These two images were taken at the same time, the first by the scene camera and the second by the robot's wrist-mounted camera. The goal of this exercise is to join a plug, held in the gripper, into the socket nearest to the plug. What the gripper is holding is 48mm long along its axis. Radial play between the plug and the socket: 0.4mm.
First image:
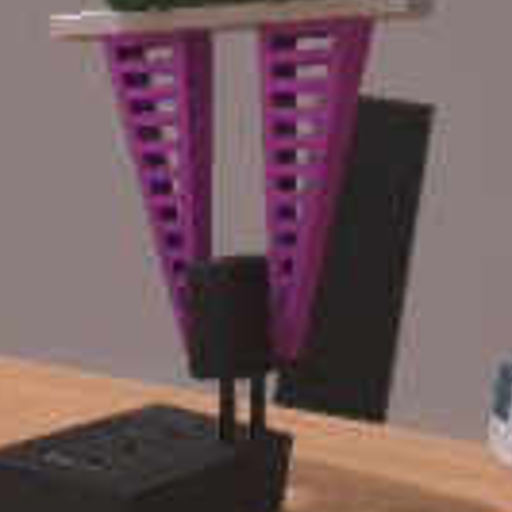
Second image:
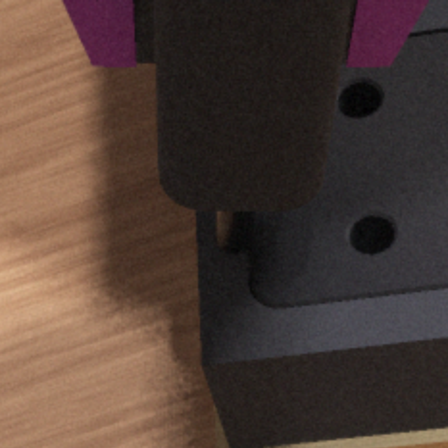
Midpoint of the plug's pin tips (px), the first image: x=243, y=437
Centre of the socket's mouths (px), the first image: x=191, y=429
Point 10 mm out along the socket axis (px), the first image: x=196, y=394
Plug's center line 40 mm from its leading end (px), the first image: x=240, y=288
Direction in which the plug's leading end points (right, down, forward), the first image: [0.03, 1.00, 0.03]
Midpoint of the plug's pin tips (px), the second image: x=233, y=172
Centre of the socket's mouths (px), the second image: x=365, y=164
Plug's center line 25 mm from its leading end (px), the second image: x=241, y=16
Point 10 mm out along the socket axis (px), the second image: x=360, y=107
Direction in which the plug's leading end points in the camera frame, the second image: [0.00, 0.35, 0.94]
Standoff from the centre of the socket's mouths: 1.5 mm
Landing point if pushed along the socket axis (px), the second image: x=235, y=180
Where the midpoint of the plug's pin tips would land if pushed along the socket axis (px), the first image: x=243, y=442
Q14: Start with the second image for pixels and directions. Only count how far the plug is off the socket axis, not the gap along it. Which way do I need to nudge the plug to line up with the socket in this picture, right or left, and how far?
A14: Right, 15.3 mm
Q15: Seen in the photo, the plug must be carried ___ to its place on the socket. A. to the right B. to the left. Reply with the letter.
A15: A
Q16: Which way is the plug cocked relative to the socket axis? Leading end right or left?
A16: Left
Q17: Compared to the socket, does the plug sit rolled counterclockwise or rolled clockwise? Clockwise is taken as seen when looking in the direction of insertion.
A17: Clockwise
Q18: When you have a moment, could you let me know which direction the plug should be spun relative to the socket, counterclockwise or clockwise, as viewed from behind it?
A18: Counterclockwise
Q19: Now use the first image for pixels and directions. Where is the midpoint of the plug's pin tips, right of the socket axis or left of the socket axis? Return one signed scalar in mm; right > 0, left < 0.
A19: 14.1
